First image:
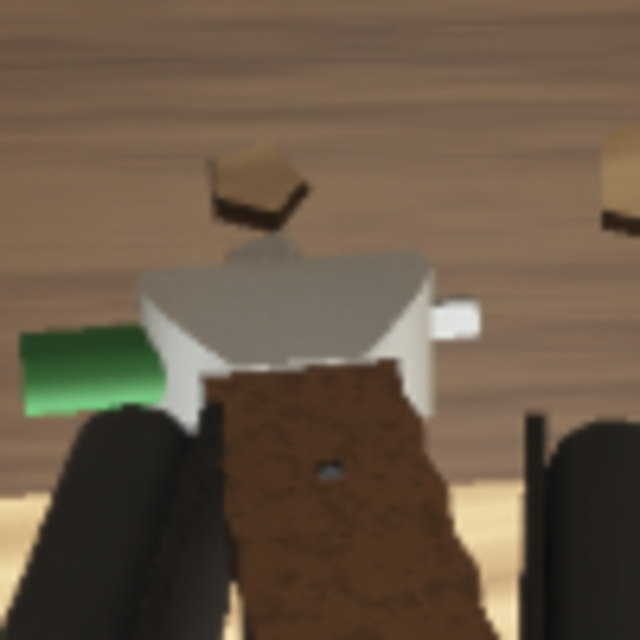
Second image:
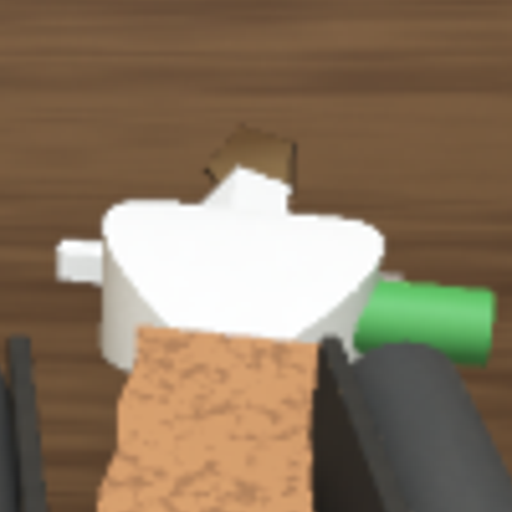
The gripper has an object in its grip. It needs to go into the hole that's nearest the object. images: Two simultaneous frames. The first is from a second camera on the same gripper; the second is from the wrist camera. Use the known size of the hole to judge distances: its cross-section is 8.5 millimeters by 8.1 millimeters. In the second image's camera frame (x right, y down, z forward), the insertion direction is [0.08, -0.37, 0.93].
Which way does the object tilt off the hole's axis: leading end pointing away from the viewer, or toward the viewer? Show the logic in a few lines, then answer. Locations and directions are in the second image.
Leading end at (249, 204)
30 mm back along its center line: (219, 421)
If it were straight, that would be at (290, 366)
The difference has a component of 41.9 px away from the viewer
At about 12.88 px/mm, that's 41.9 / 12.88 = 3.3 mm
Its back end leans asin(3.3 / 30) = 6° that way, so its leading end points toward the viewer
Answer: toward
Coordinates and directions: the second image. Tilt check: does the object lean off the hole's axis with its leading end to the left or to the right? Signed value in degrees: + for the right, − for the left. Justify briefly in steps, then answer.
Leading end at (249, 204)
30 mm back along its center line: (219, 421)
If it were straight, that would be at (290, 366)
The difference has a component of 84.2 px to the left
At about 14.62 px/mm, that's 84.2 / 14.62 = 5.8 mm
Its back end leans asin(5.8 / 30) = 11° that way, so its leading end points to the right
Answer: +11
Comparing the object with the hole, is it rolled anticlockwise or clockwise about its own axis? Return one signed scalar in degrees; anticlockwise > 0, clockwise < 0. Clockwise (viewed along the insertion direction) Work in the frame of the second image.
-1
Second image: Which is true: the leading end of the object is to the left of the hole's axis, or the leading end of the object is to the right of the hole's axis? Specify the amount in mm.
left, 1.0 mm
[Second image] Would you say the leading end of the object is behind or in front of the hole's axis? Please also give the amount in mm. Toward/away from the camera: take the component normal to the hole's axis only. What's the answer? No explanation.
in front, 1.6 mm
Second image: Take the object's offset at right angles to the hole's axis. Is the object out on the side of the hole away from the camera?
No
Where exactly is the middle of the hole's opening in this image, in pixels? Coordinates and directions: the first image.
(256, 189)
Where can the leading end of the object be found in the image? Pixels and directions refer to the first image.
(268, 272)
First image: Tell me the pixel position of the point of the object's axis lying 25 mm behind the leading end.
(306, 411)
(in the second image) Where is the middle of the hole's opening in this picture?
(254, 171)
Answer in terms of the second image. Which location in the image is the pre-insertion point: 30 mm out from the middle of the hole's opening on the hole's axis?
(292, 315)
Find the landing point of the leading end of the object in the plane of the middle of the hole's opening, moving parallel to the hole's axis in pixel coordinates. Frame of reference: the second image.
(238, 158)
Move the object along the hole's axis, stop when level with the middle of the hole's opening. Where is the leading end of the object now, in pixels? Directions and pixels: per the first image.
(274, 202)
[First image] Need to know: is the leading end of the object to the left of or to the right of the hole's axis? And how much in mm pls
right, 1.6 mm
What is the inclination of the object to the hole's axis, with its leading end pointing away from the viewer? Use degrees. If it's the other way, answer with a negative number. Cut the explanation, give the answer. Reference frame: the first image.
+10
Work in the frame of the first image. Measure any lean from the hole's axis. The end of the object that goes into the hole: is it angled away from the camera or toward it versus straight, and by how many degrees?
Away from the camera, 10°
